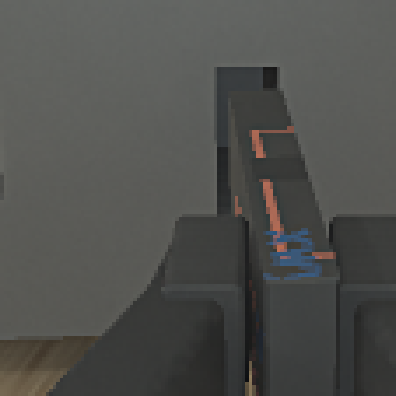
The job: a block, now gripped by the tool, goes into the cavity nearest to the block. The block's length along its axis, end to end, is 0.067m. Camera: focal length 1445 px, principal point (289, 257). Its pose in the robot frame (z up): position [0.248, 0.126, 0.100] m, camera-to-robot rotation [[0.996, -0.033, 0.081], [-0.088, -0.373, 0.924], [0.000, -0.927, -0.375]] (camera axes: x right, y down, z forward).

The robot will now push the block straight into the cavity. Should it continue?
Yes. It's lined up and straight, so slide it straight in.

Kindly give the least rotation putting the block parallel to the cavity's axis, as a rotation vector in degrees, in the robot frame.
[0, 0, 0]

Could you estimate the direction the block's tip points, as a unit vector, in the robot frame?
[0.00, 1.00, 0.00]

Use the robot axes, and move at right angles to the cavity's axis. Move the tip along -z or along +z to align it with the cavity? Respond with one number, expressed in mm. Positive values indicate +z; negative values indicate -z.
-0.3

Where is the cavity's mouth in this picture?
(247, 142)

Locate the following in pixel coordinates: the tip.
(255, 161)

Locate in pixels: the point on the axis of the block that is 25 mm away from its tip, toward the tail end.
(269, 224)

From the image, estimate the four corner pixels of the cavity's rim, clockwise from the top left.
(214, 67), (278, 65), (279, 213), (217, 215)

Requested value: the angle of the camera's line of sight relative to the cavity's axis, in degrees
18

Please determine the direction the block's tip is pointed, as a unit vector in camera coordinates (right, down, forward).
[-0.09, -0.37, 0.92]

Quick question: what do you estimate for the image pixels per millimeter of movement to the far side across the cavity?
6.6

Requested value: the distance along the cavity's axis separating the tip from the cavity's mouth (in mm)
9.9

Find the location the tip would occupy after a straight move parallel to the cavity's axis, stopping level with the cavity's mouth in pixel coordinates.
(251, 140)

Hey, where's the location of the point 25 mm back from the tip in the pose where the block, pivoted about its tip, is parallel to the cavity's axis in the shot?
(269, 224)
